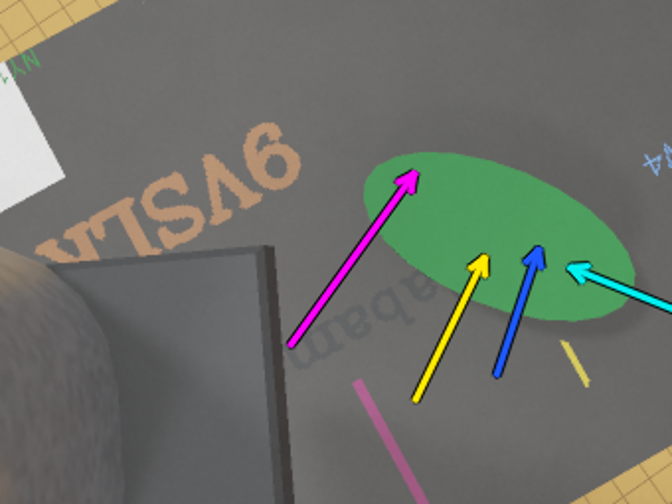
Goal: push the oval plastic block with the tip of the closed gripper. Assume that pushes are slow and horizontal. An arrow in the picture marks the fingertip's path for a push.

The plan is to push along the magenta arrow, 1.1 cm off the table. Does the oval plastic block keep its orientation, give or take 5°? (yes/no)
no

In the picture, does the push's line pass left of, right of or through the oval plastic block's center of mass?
Left of it

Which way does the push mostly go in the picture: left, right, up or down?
up

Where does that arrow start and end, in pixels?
From [290, 344] to [414, 173]
